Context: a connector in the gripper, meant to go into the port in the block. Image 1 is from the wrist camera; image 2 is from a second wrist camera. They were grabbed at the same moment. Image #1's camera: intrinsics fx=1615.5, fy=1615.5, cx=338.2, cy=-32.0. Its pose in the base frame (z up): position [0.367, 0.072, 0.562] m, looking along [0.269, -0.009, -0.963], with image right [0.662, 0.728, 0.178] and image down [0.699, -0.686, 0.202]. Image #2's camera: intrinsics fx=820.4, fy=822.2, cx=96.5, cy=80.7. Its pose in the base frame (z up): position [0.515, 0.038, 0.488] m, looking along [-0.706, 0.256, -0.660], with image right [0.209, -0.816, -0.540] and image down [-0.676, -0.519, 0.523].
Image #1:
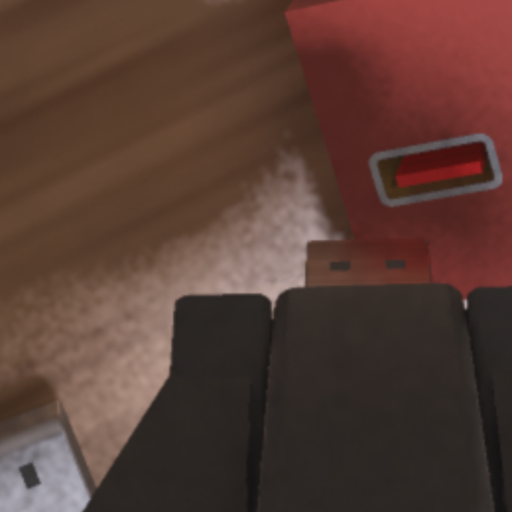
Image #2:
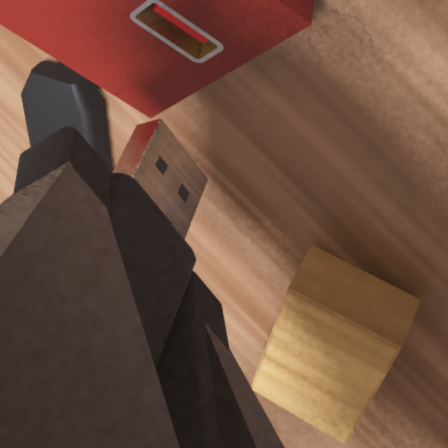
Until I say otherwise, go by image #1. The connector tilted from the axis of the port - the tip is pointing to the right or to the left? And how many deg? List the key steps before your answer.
Tip at (367, 258)
30 mm back along its center line: (372, 430)
If it were straight, that would be at (300, 431)
The difference has a component of 67.5 px to the right
At about 12.3 px/mm, that's 67.5 / 12.3 = 5.5 mm
Its back end leans asin(5.5 / 30) = 11° that way, so its tip points to the left
Answer: Left, 11°
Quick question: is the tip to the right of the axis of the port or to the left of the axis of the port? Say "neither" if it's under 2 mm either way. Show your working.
Tip at (367, 258), port at (435, 170)
Gap along the axis ≈ 19.0 mm
Pushed straight in, it lands at (399, 176)
Its miss has a component of 31.7 px to the left
Scale that way ≈ 9.14 px/mm
Offset = 31.7 / 9.14 = 3.5 mm
Answer: Left
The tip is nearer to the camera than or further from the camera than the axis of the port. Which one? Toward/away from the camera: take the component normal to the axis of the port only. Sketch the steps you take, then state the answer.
Image #1: tip at (367, 258), port at (435, 170)
Image #2: tip at (173, 151), port at (176, 31)
Let g be the gap along the axis, d the offset away from image #1's camera, and s the offset to the right in image #1
s ≈ -3.5 mm
In image #1 it looks 10.4 mm out along the axis: 0.44 g + 0.9 d + 0.02 s = 10.4
In image #2 it looks 15.9 mm out along the axis: 0.76 g - 0.29 d - 0.57 s = 15.9
Solving: g = 19.2 mm, d = 2.3 mm
Answer: Further
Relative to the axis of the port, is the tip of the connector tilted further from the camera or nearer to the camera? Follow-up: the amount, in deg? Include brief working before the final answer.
Tip at (367, 258)
30 mm back along its center line: (372, 430)
If it were straight, that would be at (300, 431)
The difference has a component of 22.7 px nearer to the camera
At about 10.27 px/mm, that's 22.7 / 10.27 = 2.2 mm
Its back end leans asin(2.2 / 30) = 4° that way, so its tip points further from the camera
Answer: Further, 4°
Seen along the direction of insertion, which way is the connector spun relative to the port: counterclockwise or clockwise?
It's spun clockwise.
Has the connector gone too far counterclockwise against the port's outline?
No
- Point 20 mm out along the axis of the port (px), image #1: (406, 256)
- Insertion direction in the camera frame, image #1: [0.20, -0.31, 0.93]
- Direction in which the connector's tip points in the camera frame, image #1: [0.00, -0.30, 0.96]
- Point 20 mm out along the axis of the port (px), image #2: (147, 143)
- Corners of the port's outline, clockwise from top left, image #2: (134, 16), (153, 1), (219, 46), (198, 60)
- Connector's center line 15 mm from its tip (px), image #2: (134, 237)
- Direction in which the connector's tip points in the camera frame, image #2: [0.38, -0.65, 0.66]
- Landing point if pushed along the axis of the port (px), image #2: (198, 46)
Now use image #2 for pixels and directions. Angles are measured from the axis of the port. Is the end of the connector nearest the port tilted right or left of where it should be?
right
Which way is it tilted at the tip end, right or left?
right
